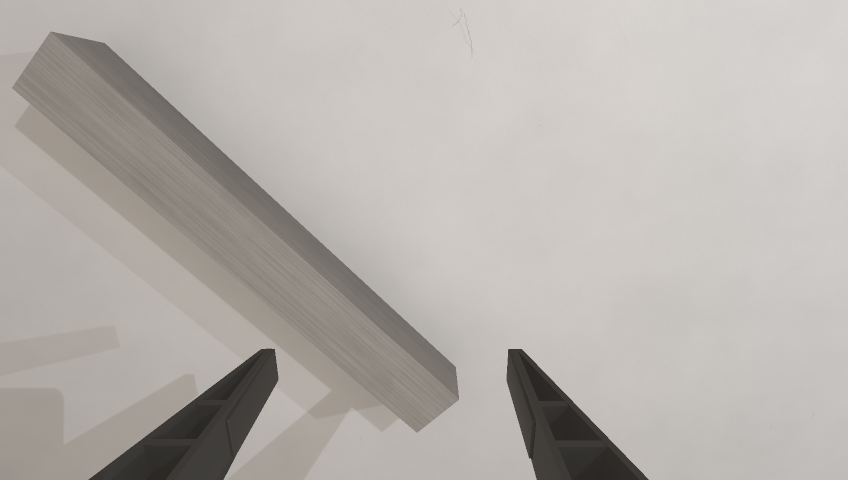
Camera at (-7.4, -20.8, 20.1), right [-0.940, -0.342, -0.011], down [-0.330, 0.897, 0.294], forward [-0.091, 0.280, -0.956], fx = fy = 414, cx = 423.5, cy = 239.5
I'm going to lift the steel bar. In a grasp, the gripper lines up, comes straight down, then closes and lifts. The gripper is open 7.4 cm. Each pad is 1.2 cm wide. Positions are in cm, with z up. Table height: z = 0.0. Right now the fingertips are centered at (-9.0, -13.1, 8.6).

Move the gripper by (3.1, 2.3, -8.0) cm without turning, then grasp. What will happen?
It swings in the fingers, since they grip too far from its center of mass.

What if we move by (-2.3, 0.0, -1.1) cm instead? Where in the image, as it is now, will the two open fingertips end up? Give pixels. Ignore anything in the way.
(350, 365) and (560, 365)

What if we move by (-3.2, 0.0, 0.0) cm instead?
(370, 393) and (596, 394)

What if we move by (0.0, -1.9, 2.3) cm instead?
(264, 354) and (553, 354)

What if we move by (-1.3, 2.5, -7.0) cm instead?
(338, 331) and (485, 331)
